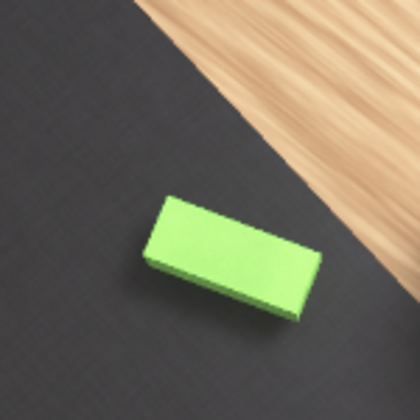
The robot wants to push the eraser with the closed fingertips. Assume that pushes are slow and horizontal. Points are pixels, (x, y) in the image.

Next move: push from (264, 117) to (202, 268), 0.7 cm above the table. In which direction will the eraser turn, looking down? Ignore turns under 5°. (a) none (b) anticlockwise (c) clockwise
b

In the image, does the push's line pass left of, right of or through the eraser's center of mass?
Left of it

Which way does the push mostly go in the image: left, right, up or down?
down
